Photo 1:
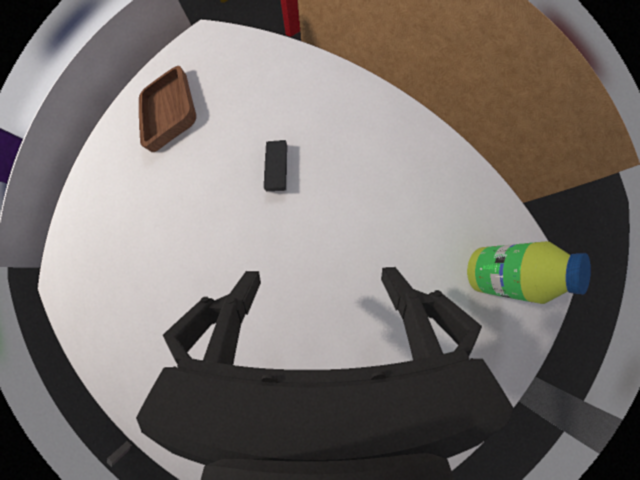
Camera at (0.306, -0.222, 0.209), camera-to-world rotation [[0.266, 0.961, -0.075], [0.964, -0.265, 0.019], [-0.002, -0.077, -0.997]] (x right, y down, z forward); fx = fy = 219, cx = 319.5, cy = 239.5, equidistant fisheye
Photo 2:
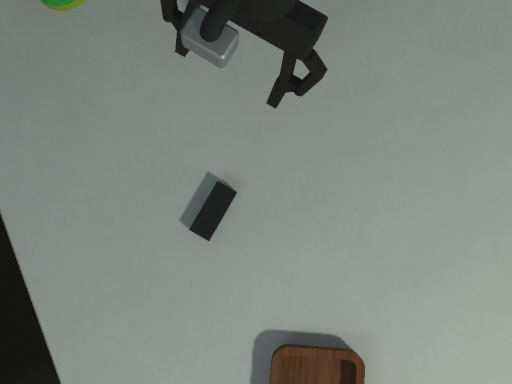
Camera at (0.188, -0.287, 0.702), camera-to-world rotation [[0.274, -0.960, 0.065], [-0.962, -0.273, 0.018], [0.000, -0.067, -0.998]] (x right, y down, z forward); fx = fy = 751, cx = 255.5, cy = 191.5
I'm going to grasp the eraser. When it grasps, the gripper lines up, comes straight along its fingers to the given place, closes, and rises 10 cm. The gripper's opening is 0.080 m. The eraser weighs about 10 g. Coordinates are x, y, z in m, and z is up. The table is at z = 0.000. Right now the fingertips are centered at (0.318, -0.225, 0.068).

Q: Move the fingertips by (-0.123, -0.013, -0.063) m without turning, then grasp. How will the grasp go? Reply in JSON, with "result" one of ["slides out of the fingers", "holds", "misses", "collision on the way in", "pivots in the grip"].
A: {"result": "holds"}

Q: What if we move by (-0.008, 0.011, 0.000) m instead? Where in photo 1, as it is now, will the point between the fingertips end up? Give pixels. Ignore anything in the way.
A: (334, 260)
